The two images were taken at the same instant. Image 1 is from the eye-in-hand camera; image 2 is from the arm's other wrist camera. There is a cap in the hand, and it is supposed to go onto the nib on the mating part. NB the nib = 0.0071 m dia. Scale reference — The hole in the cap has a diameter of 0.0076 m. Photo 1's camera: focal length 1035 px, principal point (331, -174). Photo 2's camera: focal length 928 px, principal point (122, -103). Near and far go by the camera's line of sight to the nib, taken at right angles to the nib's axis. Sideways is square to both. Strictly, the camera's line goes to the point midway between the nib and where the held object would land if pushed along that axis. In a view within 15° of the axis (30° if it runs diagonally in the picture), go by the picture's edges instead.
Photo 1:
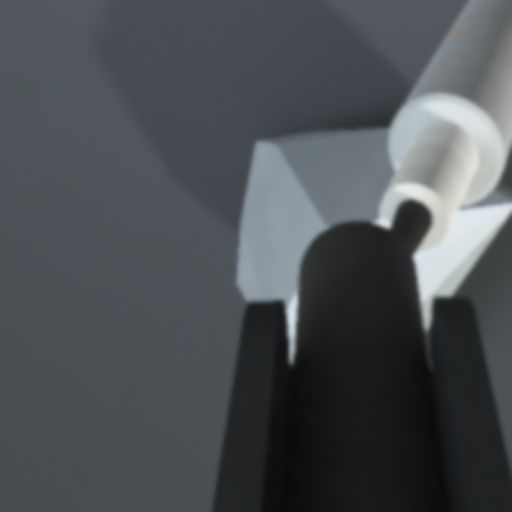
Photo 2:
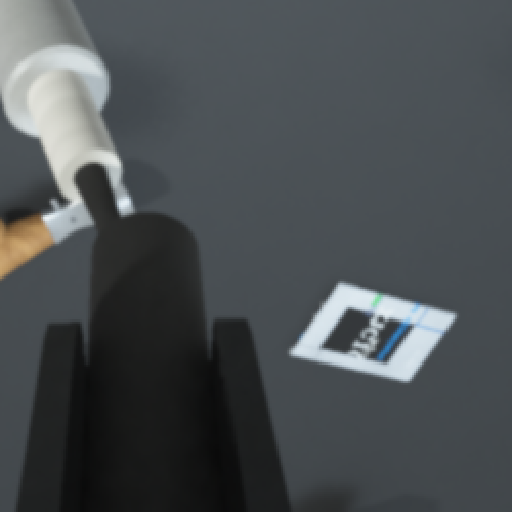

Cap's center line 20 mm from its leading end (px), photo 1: (363, 453)
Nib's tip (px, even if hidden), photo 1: (388, 272)
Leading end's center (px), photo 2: (145, 252)
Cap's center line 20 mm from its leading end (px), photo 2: (151, 460)
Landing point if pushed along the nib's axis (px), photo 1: (362, 265)
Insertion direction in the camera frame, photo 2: [-0.28, -0.36, 0.89]
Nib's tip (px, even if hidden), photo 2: (117, 244)
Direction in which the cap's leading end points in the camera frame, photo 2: [0.00, -0.36, 0.93]
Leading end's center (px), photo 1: (358, 274)
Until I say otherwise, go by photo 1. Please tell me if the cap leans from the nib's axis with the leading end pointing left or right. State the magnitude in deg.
Left, 15.4°
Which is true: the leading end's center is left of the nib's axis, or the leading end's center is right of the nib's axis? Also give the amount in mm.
Left, 2 mm
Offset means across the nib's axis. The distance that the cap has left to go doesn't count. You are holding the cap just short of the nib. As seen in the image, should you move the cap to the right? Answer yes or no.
Yes
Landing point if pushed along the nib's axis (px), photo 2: (140, 241)
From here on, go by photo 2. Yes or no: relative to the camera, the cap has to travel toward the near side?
Yes
